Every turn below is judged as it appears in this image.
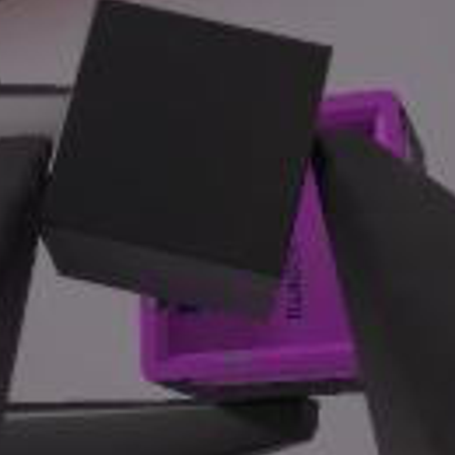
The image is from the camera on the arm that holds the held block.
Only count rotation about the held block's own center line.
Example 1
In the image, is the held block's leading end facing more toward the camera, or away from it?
away
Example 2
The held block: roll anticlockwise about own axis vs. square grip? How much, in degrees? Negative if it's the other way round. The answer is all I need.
-14.4
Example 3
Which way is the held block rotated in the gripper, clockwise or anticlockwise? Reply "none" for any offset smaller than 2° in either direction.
clockwise
